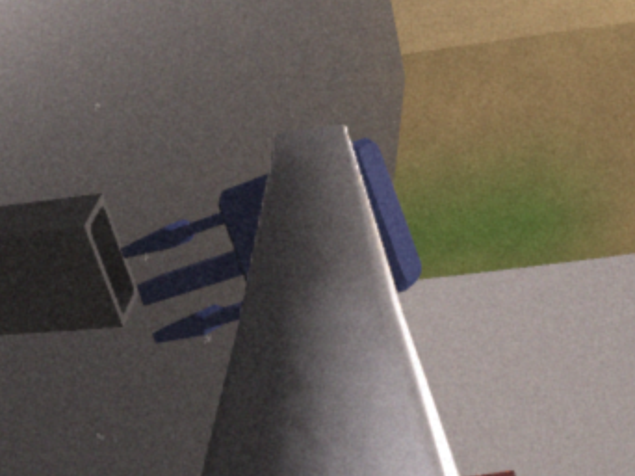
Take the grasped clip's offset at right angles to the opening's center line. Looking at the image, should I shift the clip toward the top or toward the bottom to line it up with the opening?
Shift it toward the top of the image.

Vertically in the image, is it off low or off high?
Low

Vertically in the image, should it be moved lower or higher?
Higher

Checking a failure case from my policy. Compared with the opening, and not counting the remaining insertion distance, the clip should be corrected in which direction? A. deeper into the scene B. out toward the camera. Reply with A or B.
A

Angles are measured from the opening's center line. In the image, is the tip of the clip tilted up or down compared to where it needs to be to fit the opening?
down

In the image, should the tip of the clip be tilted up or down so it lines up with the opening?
up

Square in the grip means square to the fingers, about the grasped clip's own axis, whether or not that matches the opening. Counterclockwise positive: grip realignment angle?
+25°

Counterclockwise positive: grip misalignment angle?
-25°

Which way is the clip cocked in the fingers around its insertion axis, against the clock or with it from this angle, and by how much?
With the clock, 25°

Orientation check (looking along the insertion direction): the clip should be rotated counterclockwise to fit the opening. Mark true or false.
True

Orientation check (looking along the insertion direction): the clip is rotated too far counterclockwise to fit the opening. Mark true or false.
False

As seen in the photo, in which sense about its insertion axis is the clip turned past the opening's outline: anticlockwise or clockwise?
clockwise

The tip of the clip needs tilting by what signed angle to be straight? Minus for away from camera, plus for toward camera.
+14°

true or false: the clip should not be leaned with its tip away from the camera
true
